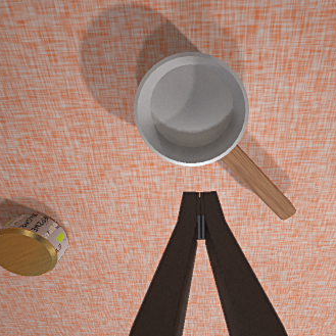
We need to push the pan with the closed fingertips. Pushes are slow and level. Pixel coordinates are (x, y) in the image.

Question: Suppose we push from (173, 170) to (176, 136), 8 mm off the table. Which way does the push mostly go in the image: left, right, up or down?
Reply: up

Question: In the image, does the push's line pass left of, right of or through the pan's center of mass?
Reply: Left of it

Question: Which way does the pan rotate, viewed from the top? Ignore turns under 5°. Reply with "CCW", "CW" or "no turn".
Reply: CW
